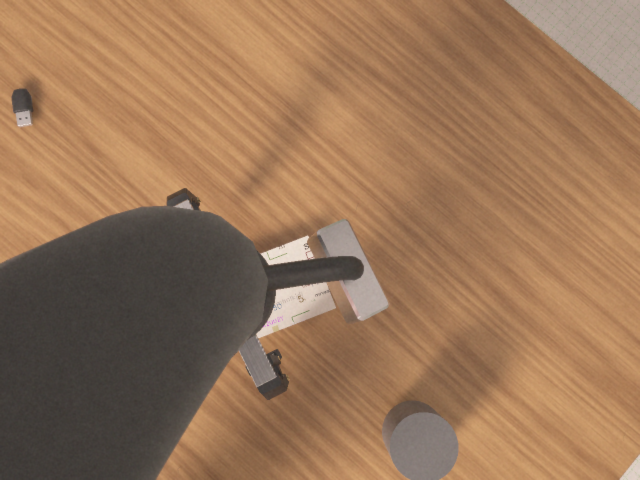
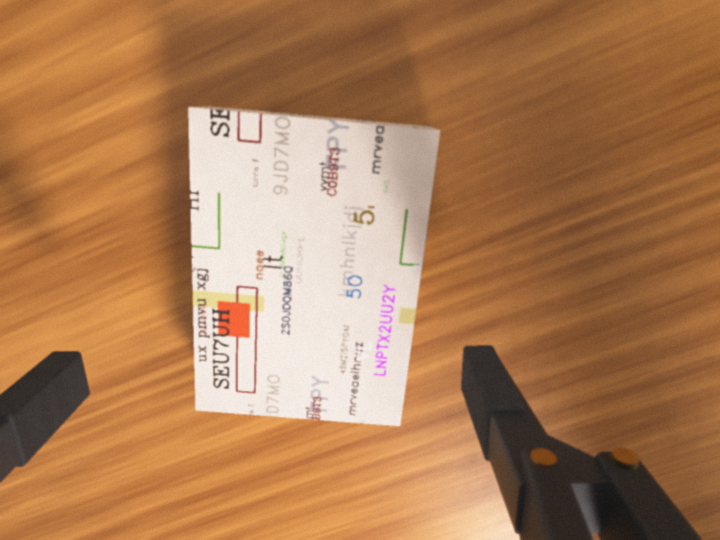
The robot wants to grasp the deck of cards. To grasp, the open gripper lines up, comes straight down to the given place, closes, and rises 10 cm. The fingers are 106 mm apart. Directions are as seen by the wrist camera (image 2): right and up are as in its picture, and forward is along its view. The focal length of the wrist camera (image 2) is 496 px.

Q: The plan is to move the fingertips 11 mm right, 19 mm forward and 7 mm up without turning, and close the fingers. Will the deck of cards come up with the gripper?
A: Yes.

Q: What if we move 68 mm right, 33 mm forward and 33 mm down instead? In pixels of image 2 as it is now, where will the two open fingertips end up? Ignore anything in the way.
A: (332, 449) and (637, 445)

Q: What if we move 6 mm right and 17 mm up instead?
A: (108, 312) and (483, 307)
